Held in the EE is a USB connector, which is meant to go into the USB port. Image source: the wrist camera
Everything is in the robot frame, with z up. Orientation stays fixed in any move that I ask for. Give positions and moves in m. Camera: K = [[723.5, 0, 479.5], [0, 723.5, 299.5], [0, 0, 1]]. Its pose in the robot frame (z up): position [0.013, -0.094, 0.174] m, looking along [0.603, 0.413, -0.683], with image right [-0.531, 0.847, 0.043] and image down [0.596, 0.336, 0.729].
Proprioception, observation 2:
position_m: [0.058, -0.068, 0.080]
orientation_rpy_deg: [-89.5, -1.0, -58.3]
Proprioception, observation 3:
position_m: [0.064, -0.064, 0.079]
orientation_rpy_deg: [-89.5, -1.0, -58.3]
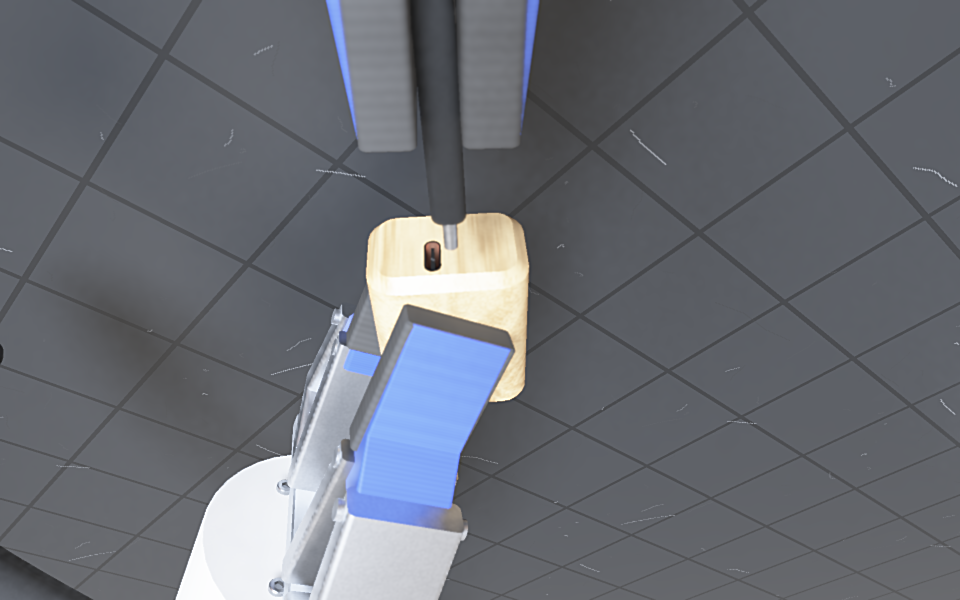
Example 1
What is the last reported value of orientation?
[-89.5, -1.0, -58.3]
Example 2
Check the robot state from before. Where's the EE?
[0.064, -0.064, 0.079]
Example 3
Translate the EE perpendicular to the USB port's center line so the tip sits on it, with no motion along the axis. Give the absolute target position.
[0.067, -0.068, 0.065]
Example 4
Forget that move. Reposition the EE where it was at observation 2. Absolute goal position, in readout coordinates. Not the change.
[0.058, -0.068, 0.080]
